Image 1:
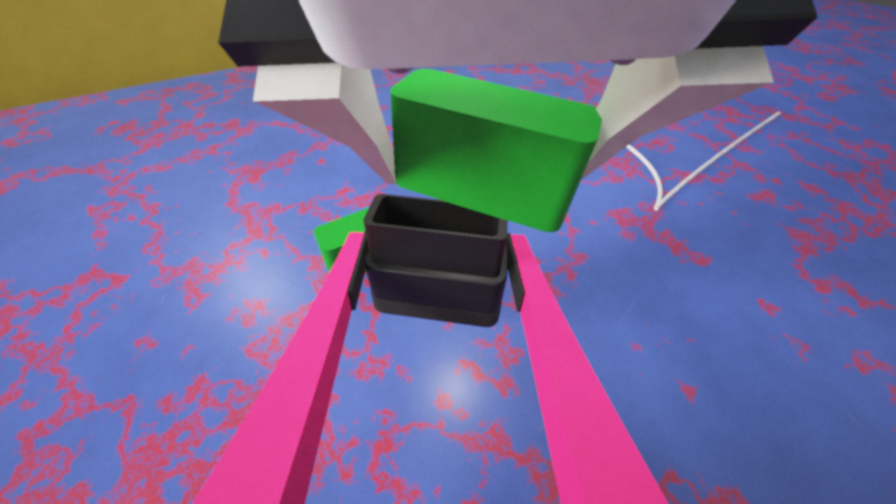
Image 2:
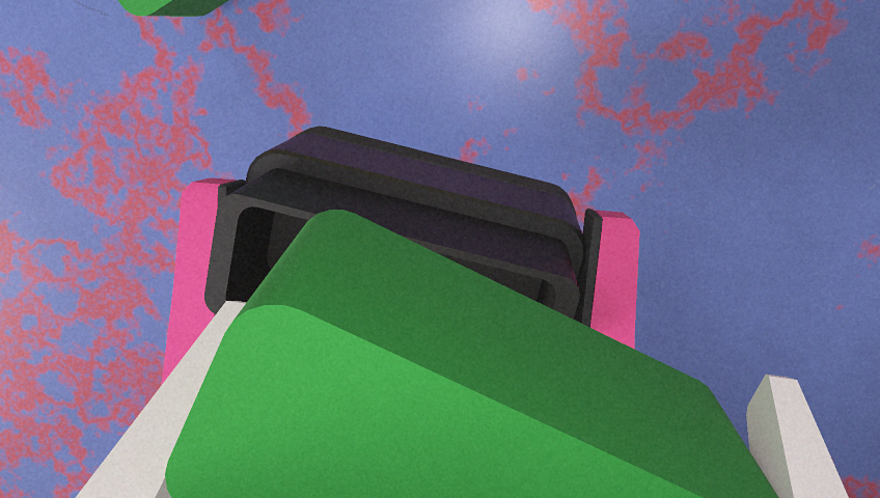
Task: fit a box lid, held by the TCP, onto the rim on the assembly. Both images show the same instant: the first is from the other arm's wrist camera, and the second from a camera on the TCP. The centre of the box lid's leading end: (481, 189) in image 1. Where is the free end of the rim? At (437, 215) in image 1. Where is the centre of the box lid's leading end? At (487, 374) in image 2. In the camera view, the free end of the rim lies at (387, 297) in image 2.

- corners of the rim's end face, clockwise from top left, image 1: (376, 193), (508, 206), (506, 240), (360, 223)
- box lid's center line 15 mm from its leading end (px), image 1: (488, 147)
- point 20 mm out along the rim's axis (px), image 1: (436, 165)
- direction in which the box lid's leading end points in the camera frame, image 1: [-0.07, 0.68, 0.73]
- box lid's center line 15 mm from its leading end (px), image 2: (490, 442)
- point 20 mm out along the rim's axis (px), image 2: (360, 358)
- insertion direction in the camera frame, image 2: [0.09, -0.28, 0.95]
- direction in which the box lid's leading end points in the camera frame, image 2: [0.04, -0.31, 0.95]
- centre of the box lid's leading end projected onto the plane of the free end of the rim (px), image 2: (489, 331)
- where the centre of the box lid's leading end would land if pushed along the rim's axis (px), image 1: (477, 221)

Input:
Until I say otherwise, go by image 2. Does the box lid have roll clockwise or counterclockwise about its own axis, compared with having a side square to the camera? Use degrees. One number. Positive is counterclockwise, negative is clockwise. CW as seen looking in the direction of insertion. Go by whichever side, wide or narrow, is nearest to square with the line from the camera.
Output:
-30.3

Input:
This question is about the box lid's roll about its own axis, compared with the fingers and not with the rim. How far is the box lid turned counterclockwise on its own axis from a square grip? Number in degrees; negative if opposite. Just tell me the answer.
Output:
-21.5

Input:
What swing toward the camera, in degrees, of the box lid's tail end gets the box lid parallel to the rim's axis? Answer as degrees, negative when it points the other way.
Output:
0.9

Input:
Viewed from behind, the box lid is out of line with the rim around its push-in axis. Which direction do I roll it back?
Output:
Counterclockwise

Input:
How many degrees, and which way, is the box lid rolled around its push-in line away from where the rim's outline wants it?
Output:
13.2° clockwise.

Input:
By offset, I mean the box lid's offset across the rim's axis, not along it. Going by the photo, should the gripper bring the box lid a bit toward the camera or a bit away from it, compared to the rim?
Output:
A bit toward the camera, 1.3 mm.

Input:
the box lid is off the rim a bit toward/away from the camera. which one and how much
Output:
away, 1.3 mm

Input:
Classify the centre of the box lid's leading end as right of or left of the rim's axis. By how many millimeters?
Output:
14.7 mm right

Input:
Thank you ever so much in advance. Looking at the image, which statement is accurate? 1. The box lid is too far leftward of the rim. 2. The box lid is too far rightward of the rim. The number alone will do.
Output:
2

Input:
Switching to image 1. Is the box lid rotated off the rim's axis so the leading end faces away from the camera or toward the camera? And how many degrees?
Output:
1.2 degrees away
